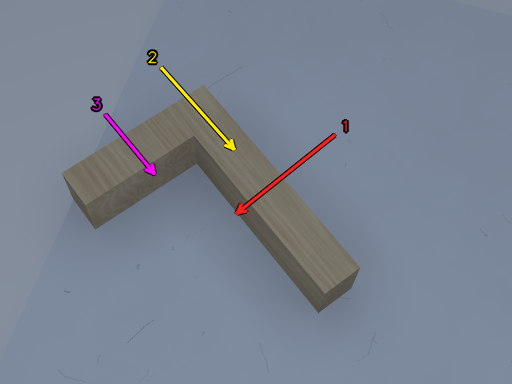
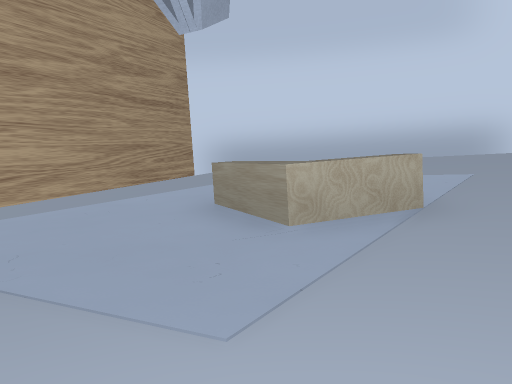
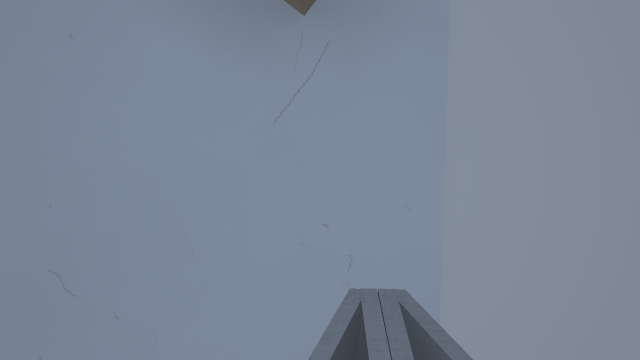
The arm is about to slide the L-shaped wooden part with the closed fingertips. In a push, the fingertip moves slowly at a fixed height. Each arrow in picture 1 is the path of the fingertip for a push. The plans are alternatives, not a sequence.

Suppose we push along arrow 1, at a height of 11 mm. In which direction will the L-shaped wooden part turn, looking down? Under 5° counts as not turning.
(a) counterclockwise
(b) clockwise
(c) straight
b

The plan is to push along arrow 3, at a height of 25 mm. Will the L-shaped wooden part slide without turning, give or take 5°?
No

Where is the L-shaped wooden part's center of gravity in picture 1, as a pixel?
[216, 186]
